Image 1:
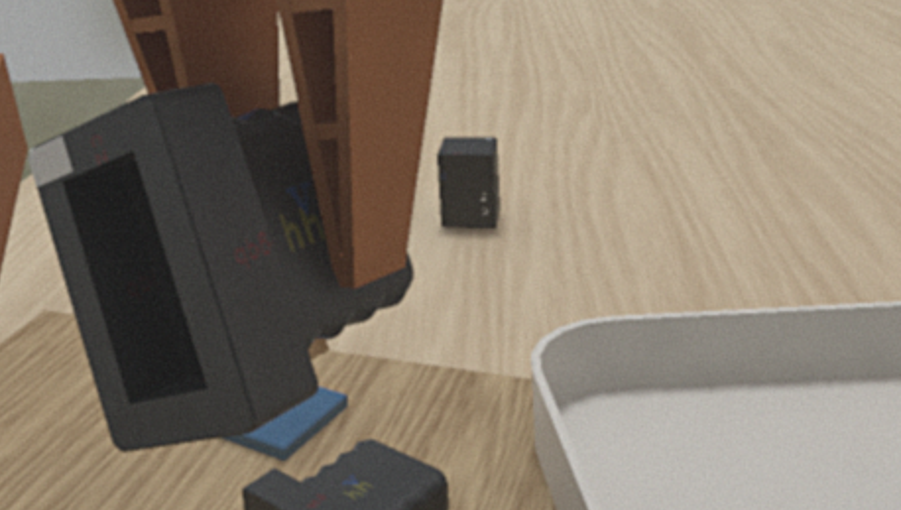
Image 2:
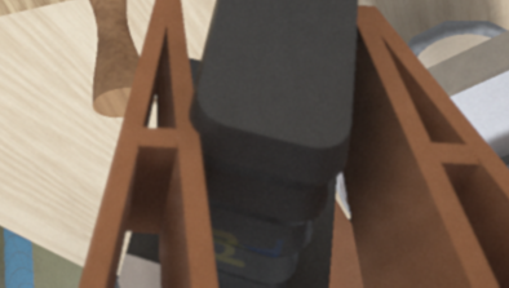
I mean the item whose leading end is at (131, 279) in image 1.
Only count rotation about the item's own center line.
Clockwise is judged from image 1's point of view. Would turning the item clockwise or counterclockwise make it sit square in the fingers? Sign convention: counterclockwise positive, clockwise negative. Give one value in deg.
-15
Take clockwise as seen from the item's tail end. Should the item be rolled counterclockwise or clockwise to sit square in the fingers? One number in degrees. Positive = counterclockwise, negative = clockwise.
15
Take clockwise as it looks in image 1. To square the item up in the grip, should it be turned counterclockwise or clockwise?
Clockwise
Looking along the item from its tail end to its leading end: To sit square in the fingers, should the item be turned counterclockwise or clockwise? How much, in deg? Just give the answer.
Counterclockwise, 15°
